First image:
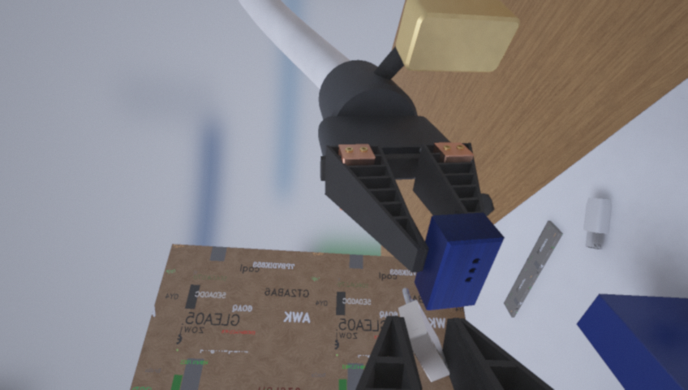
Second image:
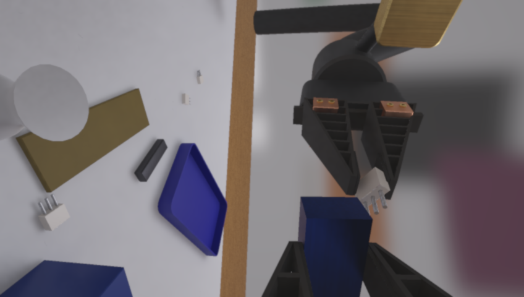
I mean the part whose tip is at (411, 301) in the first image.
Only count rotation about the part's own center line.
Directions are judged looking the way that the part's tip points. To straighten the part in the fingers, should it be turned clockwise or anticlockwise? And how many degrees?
31 degrees clockwise

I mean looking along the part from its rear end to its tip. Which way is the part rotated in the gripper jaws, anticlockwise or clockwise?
anticlockwise

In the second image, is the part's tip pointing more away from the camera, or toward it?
toward
